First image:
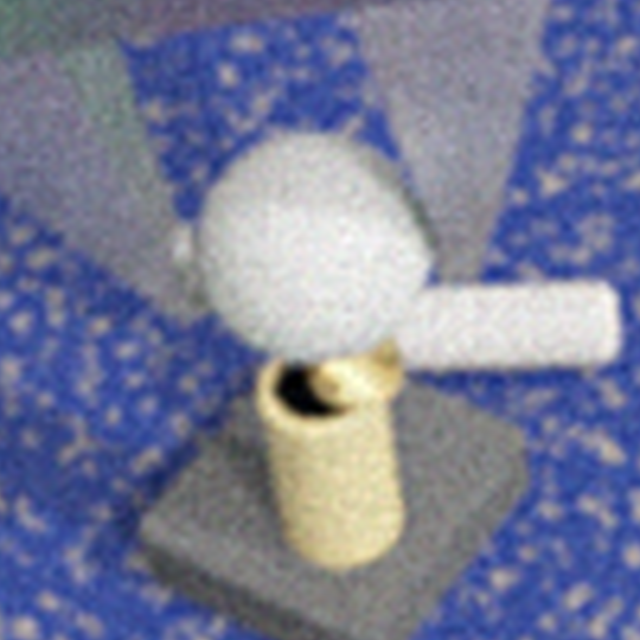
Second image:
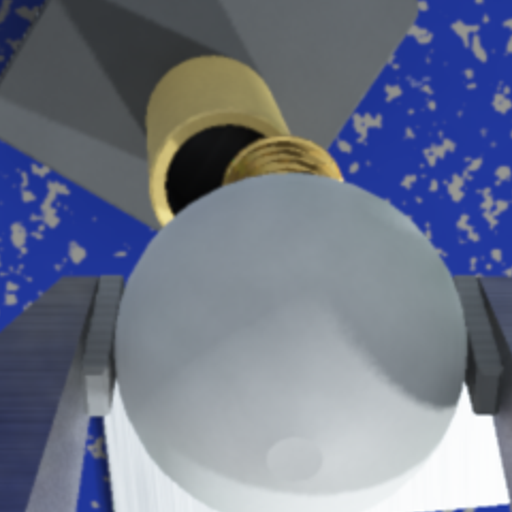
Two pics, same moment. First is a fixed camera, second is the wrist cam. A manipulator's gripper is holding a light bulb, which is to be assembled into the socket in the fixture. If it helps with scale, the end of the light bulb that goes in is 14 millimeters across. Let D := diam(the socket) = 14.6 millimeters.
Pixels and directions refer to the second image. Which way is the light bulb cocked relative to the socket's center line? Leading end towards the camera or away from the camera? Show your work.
If it were straight, the light bulb would be seen about 18° from end-on
It's seen about 27° from end-on
Its rear end leans 27 - 18 = 9° away from the camera, so its leading end points towards the camera
Final answer: Towards
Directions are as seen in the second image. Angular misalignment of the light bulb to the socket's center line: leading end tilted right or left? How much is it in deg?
8° right
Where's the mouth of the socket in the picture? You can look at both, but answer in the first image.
[319, 385]
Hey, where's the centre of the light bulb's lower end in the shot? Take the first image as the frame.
[359, 369]
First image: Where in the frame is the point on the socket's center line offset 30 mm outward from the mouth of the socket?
[295, 243]
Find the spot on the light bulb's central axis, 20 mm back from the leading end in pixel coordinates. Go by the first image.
[331, 296]
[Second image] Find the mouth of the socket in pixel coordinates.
[227, 185]
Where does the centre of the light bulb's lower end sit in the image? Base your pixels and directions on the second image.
[283, 187]
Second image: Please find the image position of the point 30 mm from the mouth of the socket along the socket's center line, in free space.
[251, 279]
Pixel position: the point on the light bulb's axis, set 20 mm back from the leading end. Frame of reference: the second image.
[287, 278]
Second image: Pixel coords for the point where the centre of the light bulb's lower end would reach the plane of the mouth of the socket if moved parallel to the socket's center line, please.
[280, 181]
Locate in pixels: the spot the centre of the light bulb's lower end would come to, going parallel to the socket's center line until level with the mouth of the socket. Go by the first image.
[360, 381]
